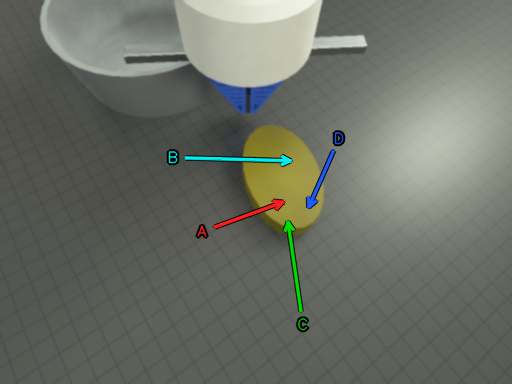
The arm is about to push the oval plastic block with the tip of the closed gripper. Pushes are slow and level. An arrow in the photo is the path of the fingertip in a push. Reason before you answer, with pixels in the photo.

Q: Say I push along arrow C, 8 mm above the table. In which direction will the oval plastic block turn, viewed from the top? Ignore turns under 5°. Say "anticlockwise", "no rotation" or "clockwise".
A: Center of mass: (281, 177)
Path: (300, 310) to (288, 222)
The line of the push goes through the center of mass.
That leaves almost no lever to turn it.
Answer: no rotation
